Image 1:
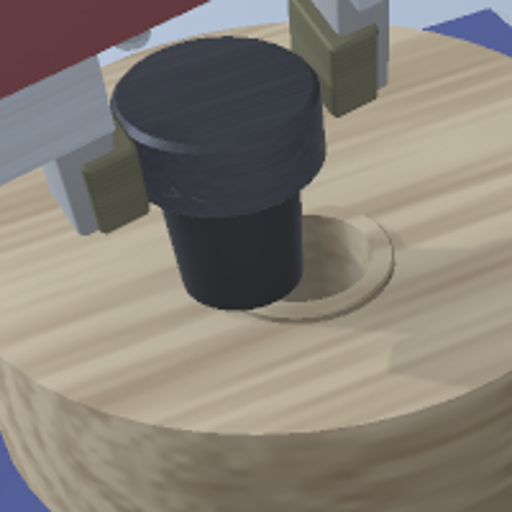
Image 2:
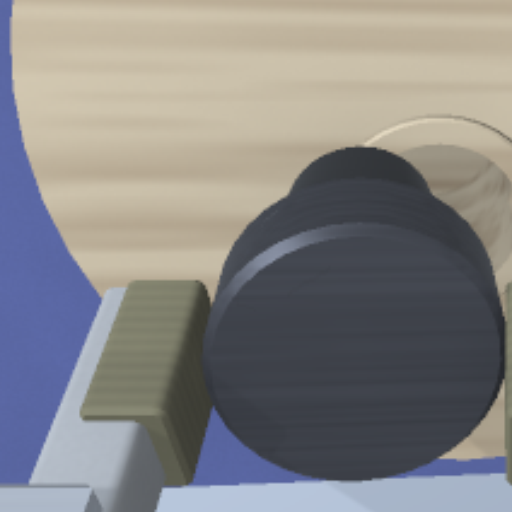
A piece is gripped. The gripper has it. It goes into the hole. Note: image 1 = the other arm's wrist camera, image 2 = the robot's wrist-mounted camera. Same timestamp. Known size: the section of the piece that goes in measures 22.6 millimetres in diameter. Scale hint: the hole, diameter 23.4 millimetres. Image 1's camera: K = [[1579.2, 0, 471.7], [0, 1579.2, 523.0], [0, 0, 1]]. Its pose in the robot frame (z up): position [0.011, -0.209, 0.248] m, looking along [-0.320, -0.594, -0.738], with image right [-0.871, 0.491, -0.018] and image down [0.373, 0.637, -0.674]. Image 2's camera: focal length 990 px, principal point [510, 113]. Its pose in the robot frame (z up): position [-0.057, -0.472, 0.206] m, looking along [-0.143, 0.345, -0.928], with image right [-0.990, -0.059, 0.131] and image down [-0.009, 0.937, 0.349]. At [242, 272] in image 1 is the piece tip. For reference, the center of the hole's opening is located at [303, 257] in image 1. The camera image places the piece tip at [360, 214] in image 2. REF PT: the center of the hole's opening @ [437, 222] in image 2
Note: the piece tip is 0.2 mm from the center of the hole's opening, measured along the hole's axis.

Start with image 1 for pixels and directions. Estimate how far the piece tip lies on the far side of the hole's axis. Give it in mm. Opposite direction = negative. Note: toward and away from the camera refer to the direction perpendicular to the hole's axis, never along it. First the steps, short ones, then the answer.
Image 1: tip at [242, 272], hole at [303, 257]
Image 2: tip at [360, 214], hole at [437, 222]
Let g be the gap along the axis, d the offset away from image 1's camera, and s the offset to the right in image 1
s ≈ -10.3 mm
In image 1 it looks -1.4 mm out along the axis: 0.79 g + 0.61 d + 0.01 s = -1.4
In image 2 it looks -2.6 mm out along the axis: 0.45 g - 0.78 d + 0.43 s = -2.6
Solving: g = 0.1 mm, d = -2.3 mm
=> -2.3
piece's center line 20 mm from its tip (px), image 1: [227, 171]
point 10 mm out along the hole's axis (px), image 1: [297, 208]
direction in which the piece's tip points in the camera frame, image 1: [0.01, 0.68, 0.74]
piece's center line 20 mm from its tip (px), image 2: [359, 290]
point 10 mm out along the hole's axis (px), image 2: [442, 257]
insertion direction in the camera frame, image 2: [-0.13, -0.35, 0.93]
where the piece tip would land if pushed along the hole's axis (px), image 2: [360, 214]
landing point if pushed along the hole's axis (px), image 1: [242, 272]

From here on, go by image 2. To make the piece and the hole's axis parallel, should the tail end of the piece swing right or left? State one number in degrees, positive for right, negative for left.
0
